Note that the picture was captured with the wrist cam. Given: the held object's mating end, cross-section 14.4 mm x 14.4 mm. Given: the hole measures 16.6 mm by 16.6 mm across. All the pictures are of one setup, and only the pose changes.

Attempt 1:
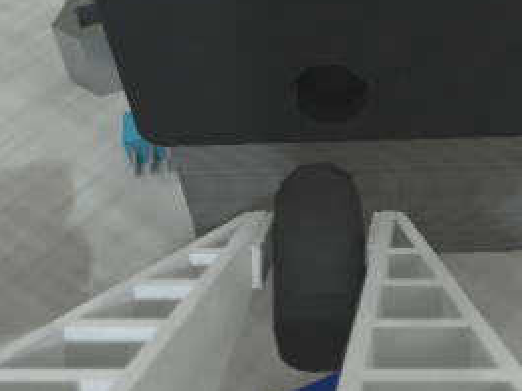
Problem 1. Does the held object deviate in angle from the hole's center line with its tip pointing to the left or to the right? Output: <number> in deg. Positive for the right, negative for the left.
-7
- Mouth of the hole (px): [329, 94]
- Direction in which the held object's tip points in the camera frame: [-0.14, -0.60, 0.78]

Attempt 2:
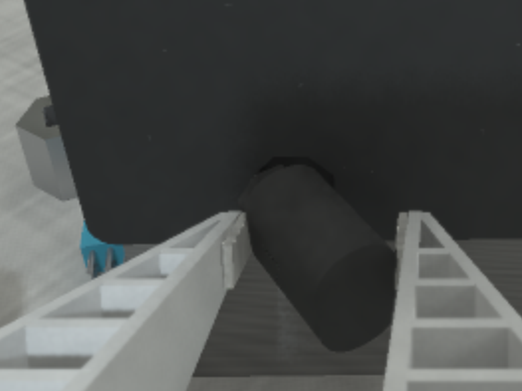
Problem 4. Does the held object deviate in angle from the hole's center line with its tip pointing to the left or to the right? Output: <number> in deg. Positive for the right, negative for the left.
-33
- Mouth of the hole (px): [294, 189]
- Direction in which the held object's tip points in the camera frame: [-0.57, -0.39, 0.72]

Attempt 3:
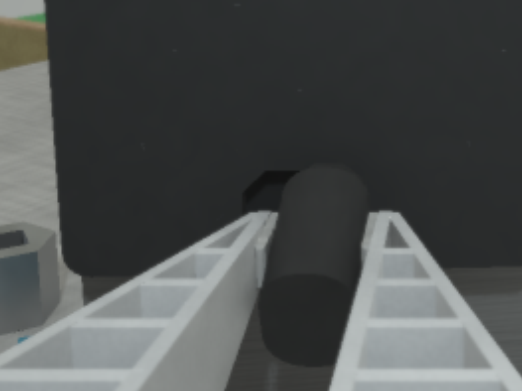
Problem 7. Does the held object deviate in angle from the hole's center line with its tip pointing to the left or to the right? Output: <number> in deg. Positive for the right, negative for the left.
3
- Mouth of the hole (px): [282, 208]
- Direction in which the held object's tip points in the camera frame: [0.00, -0.50, 0.86]
